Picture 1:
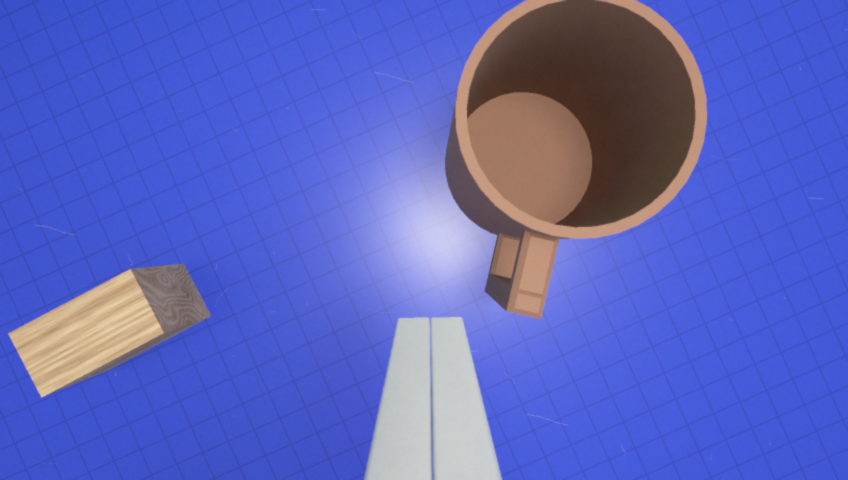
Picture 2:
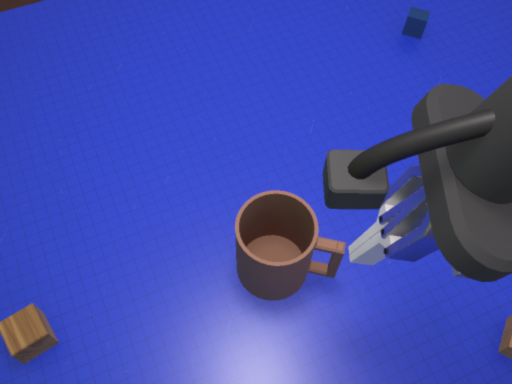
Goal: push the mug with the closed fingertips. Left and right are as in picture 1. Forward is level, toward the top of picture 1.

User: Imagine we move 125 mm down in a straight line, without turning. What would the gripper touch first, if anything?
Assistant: Nothing
